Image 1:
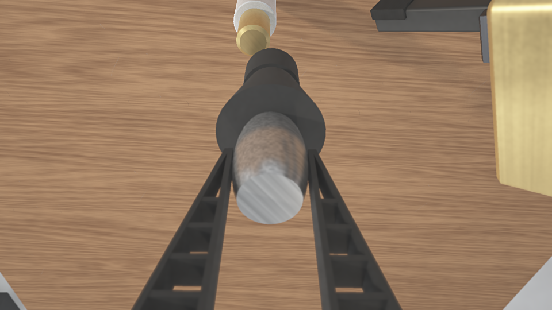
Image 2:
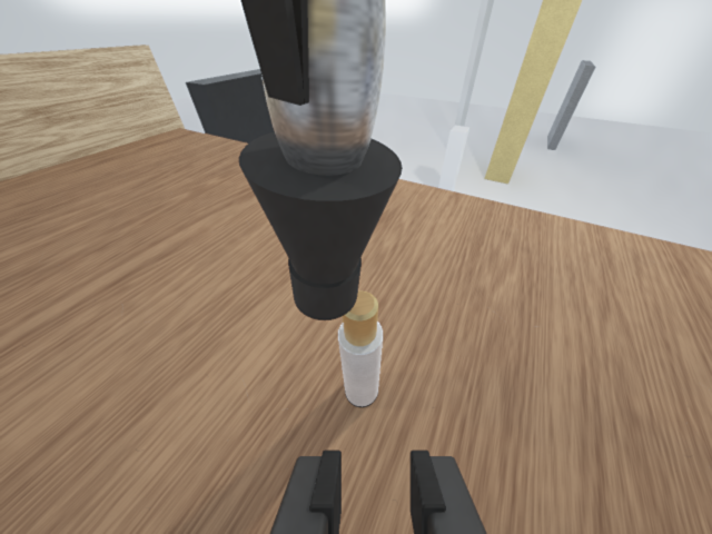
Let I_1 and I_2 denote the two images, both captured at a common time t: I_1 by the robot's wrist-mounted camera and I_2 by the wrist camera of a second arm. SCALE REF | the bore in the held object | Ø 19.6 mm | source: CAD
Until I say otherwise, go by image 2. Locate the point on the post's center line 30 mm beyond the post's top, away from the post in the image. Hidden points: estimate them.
(358, 260)
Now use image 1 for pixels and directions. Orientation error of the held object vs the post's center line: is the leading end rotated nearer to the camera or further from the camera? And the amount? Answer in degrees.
6 degrees further
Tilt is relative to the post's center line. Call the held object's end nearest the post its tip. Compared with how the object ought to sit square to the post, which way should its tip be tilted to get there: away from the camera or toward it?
Toward it
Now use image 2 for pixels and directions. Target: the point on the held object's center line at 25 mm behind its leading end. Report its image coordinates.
(325, 255)
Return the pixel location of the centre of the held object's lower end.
(326, 293)
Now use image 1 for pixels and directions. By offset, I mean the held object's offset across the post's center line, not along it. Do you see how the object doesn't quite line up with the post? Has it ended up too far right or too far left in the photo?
It's ended up too far right.
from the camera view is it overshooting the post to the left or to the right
to the right
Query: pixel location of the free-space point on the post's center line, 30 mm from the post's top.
(250, 67)
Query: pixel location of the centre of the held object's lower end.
(271, 73)
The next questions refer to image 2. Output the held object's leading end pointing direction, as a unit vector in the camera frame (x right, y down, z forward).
[-0.11, 0.70, 0.70]
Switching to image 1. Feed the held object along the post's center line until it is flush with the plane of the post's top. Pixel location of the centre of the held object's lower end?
(271, 62)
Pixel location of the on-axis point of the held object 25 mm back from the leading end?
(271, 92)
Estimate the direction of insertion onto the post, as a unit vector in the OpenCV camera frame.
[-0.01, -0.65, 0.76]
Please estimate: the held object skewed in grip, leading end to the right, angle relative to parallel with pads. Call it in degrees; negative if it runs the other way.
0
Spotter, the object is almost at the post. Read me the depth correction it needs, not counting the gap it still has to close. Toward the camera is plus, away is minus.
+11.8 mm
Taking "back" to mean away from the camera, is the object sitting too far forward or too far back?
too far back
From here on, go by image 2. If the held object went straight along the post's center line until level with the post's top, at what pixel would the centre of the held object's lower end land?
(328, 310)
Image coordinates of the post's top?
(359, 302)
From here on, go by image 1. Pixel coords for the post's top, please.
(253, 42)
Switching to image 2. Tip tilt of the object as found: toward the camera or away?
As found, the tip is tilted 3° away from the camera.
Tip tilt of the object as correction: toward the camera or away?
As correction, the tip should be tilted 3° toward the camera.
